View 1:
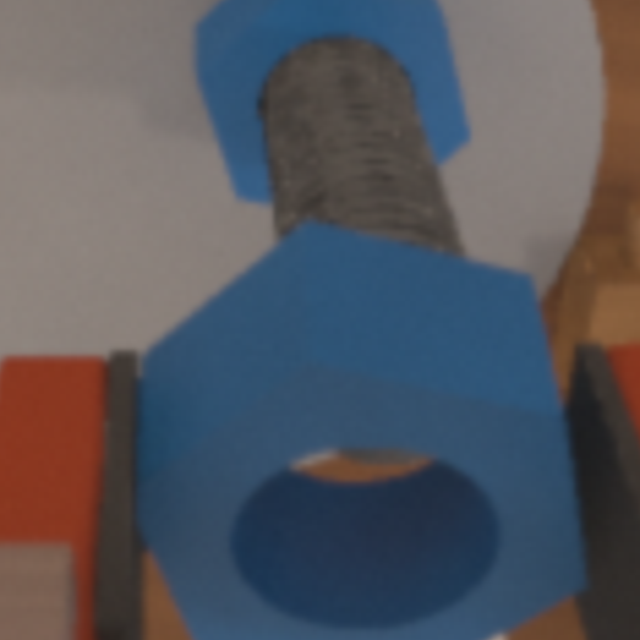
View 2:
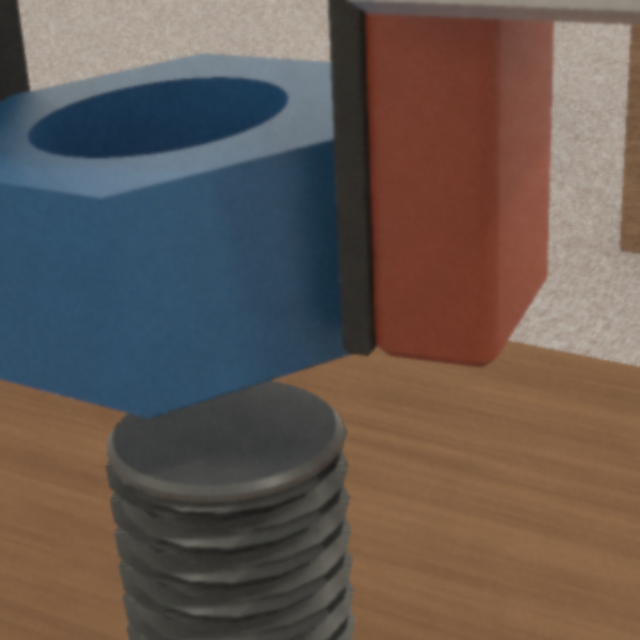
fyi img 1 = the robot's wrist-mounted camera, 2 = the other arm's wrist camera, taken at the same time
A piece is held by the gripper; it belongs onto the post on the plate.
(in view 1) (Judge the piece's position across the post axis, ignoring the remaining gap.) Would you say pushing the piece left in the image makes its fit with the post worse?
Yes
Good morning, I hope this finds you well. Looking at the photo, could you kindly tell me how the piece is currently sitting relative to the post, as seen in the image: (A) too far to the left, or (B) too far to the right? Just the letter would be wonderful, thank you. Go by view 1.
A
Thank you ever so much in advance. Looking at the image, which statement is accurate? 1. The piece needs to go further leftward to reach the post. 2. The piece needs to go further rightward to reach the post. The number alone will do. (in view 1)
2
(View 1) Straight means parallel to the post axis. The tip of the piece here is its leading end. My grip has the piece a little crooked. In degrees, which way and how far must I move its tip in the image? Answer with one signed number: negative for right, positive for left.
4°
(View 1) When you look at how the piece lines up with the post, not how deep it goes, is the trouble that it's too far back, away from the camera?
No
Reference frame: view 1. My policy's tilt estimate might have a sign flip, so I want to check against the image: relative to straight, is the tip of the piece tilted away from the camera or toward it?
The tip is tilted toward the camera.
